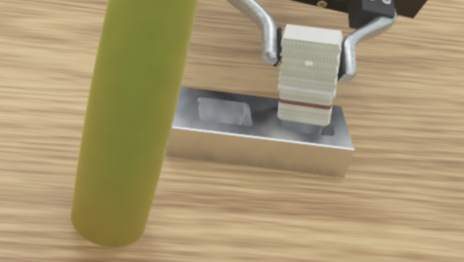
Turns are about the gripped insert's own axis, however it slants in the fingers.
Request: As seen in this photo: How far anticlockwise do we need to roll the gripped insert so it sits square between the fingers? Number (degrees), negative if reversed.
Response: 15

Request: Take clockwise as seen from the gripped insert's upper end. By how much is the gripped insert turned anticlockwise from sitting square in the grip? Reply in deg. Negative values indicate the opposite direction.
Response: -15
